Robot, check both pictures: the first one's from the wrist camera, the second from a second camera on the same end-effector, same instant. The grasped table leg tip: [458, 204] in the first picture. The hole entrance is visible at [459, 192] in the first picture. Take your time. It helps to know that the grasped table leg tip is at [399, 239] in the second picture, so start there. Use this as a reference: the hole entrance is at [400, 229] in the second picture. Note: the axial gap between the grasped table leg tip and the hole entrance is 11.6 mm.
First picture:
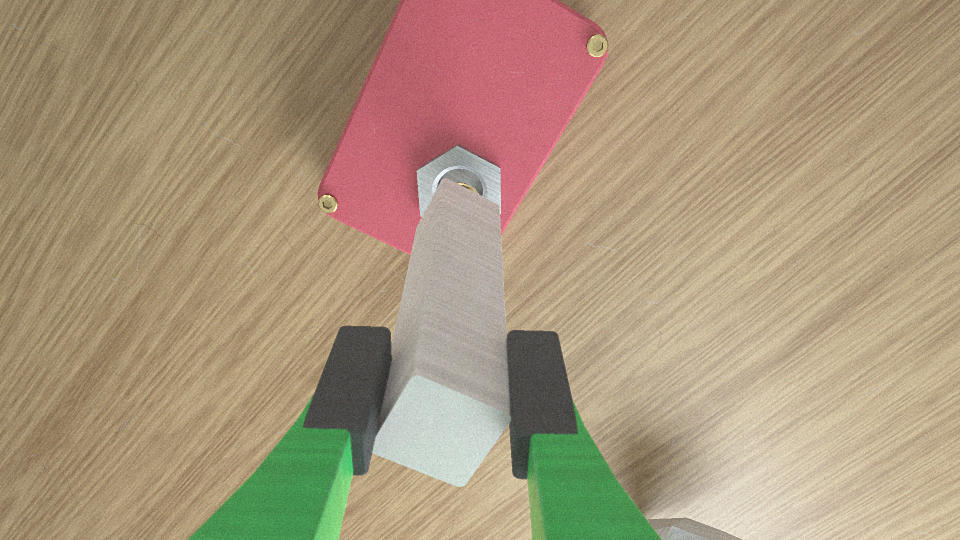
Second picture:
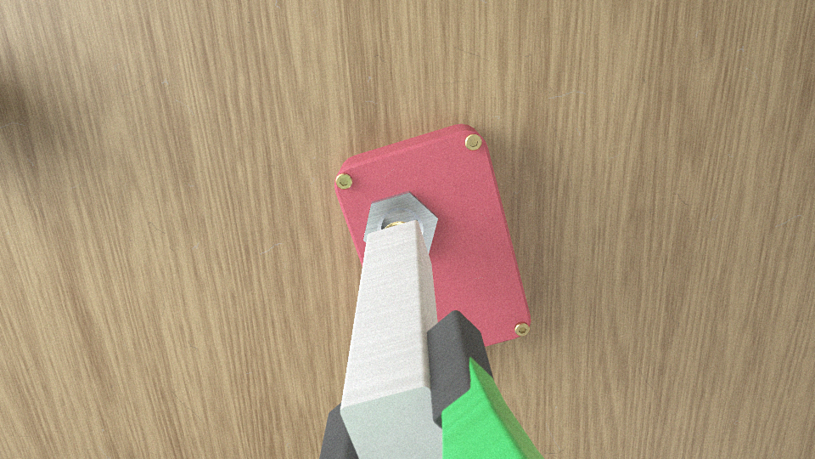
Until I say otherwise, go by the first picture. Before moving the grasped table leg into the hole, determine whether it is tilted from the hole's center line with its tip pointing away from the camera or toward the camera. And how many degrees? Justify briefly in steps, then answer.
Tip at [458, 204]
50 mm back along its center line: [453, 270]
If it were straight, that would be at [453, 270]
The difference has a component of 0.0 px toward the camera
At about 3.46 px/mm, that's 0.0 / 3.46 = 0.0 mm
Its tail end leans asin(0.0 / 50) = 0° that way
Final answer: 0°

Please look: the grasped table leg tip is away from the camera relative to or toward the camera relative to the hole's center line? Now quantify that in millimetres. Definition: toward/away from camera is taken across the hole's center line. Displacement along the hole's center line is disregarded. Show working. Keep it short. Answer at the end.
The first picture: tip at [458, 204], hole at [459, 192]
The second picture: tip at [399, 239], hole at [400, 229]
Let g be the gap along the axis, d the offset away from the first picture's camera, and s the offset to the right in the first picture
s ≈ 0.1 mm
In the first picture it looks 3.9 mm out along the axis: 0.33 g + 0.95 d = 3.9
In the second picture it looks 3.8 mm out along the axis: 0.33 g - 0.72 d + 0.62 s = 3.8
Solving: g = 11.5 mm, d = 0.1 mm
Final answer: Away, 0.1 mm
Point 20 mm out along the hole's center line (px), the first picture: [457, 213]
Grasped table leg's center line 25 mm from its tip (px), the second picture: [399, 263]
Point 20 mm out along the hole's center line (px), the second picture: [400, 246]
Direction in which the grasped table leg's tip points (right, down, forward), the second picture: [-0.01, -0.33, 0.94]
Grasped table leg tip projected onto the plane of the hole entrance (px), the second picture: [400, 229]
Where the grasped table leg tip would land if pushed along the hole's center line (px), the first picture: [459, 192]

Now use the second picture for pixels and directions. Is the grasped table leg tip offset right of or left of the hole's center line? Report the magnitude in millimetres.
Left, 0.1 mm

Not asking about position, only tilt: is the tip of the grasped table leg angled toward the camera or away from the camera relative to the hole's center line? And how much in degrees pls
0°
